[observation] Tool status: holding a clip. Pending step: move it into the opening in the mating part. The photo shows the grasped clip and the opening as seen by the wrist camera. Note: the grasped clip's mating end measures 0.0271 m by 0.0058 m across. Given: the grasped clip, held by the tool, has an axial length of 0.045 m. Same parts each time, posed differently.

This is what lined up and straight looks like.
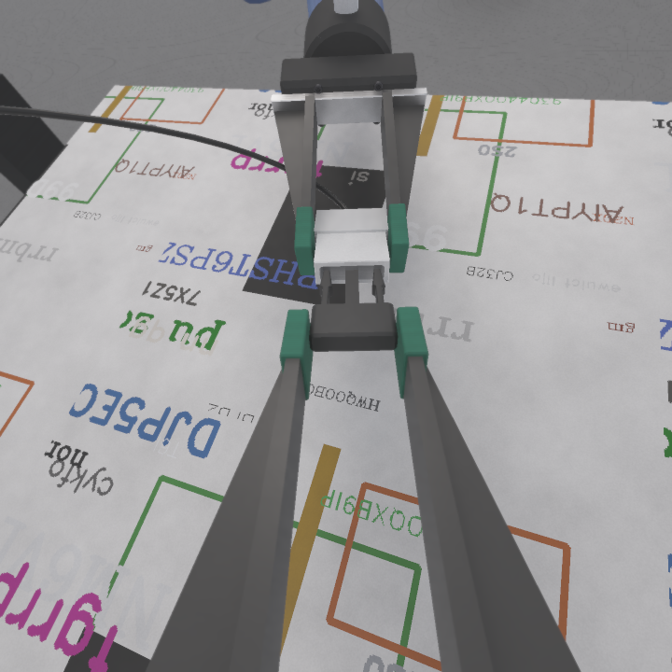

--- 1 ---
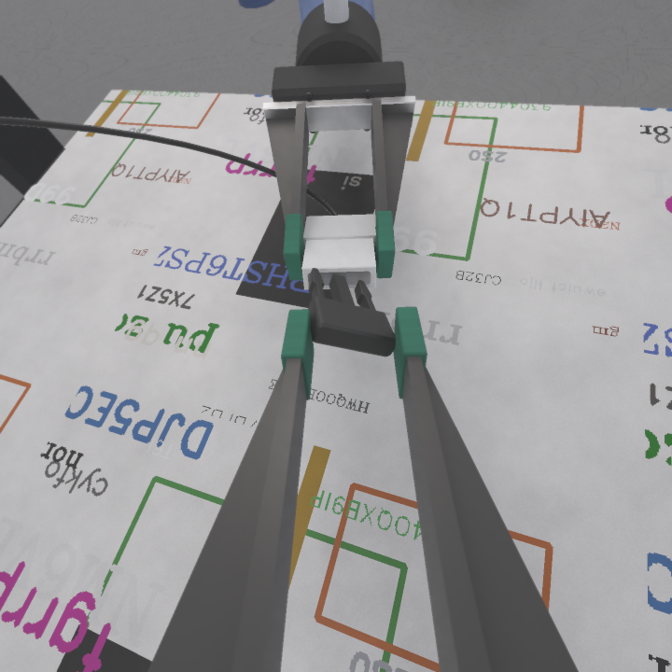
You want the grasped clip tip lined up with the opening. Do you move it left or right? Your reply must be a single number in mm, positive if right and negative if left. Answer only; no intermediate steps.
1

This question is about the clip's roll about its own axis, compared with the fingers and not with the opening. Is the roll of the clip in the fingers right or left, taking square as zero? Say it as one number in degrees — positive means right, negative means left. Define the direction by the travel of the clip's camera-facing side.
23

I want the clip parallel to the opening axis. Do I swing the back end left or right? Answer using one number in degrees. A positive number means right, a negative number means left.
-10

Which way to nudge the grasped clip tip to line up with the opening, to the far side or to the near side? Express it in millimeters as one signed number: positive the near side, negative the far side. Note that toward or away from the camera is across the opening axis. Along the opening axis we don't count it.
-2

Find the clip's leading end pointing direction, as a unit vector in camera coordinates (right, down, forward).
[-0.15, -0.60, 0.79]

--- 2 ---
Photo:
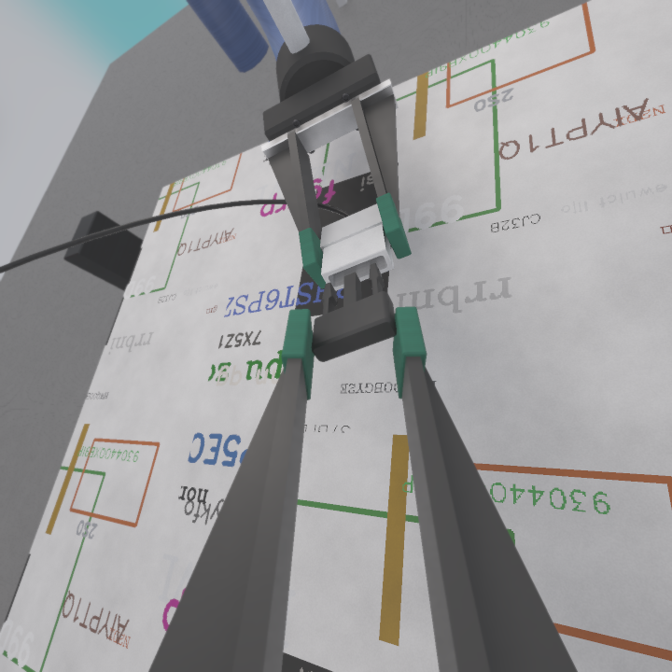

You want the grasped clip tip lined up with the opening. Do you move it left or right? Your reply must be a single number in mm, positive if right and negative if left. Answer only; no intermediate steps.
2

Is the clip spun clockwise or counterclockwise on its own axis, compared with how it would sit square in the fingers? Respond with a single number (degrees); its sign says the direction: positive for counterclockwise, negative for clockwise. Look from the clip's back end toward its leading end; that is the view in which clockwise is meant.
24

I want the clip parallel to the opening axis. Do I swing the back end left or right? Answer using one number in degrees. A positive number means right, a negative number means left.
0

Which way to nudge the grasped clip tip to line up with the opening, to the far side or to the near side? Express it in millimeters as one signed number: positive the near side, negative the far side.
-5

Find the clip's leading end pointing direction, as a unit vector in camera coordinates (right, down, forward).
[0.03, -0.61, 0.79]
